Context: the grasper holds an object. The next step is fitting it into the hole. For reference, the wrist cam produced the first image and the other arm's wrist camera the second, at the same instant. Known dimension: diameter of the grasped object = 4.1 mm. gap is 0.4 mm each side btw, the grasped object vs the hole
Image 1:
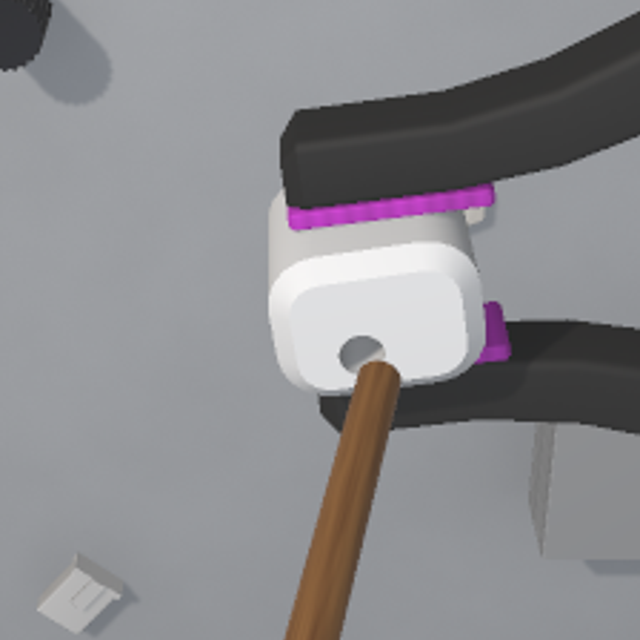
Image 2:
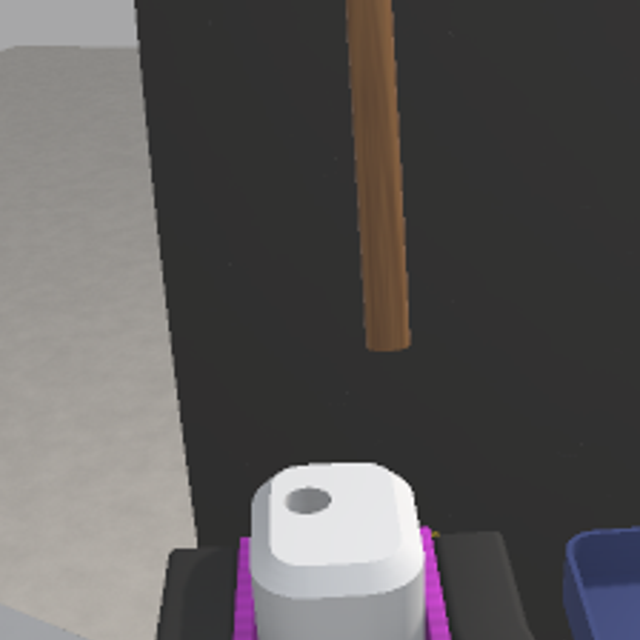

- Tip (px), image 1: (379, 378)
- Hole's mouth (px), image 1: (362, 355)
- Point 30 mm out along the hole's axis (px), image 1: (379, 534)
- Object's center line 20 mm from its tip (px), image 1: (343, 517)
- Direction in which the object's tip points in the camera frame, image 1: [0.21, -0.51, 0.83]
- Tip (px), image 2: (388, 345)
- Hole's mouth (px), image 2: (307, 500)
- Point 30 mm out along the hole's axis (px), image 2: (289, 223)
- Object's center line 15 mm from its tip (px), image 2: (379, 185)
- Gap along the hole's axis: 18 mm
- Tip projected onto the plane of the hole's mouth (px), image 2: (391, 505)
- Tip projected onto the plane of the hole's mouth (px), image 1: (368, 282)
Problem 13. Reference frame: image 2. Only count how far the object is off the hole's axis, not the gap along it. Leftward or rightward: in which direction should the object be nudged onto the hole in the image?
Leftward
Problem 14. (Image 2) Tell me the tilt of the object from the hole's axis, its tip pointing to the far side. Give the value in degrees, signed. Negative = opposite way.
-12
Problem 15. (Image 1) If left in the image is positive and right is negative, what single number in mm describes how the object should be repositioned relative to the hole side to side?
+1 mm
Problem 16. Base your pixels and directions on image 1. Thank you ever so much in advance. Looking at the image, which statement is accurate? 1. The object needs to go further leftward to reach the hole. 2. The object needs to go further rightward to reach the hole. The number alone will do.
1
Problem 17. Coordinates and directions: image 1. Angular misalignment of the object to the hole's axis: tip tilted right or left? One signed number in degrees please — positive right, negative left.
12
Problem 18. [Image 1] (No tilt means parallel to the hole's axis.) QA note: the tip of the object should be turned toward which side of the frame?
Left
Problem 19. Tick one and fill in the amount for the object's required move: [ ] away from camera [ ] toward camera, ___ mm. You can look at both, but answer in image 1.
Away from camera, 9 mm
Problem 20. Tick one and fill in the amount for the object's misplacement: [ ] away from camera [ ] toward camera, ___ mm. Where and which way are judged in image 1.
Toward camera, 9 mm
